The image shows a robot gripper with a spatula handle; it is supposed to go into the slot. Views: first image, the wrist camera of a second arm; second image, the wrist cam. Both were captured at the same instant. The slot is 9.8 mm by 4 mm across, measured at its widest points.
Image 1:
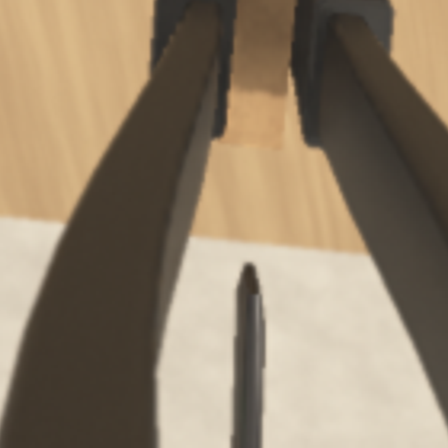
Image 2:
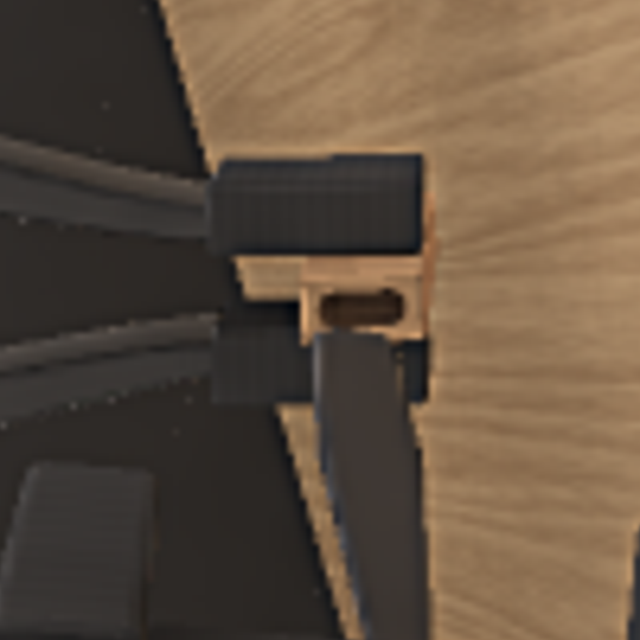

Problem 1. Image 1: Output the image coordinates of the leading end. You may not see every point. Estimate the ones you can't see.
(251, 278)
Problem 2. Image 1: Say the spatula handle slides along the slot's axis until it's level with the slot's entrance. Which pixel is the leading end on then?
(266, 118)
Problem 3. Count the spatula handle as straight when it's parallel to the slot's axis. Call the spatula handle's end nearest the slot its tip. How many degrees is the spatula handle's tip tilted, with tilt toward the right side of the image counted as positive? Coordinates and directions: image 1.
-3.0°
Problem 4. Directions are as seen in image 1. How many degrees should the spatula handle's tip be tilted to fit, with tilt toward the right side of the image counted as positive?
3.0°
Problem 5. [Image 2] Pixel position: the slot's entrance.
(361, 309)
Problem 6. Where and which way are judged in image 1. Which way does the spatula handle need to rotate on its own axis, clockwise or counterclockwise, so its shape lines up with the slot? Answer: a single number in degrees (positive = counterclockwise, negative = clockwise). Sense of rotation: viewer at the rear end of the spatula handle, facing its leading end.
10.0
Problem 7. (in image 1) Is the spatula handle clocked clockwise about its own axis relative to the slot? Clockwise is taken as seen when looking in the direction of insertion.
Yes
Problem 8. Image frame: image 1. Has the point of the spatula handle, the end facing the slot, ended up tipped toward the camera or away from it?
Toward the camera
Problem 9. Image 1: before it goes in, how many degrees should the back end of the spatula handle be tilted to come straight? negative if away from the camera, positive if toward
+6.0°
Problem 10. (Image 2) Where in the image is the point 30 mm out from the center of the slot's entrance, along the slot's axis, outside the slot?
(342, 388)
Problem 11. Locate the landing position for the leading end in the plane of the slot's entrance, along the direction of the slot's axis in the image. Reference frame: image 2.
(363, 290)
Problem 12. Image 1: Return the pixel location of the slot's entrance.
(249, 118)
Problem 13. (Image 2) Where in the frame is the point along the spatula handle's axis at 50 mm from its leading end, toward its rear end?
(371, 464)
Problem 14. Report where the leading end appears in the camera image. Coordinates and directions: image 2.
(351, 337)
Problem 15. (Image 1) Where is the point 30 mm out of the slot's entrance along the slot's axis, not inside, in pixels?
(226, 366)
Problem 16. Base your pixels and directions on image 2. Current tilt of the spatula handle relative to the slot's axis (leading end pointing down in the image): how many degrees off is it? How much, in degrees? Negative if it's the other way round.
3.8
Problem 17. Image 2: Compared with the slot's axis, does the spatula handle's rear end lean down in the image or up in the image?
Up
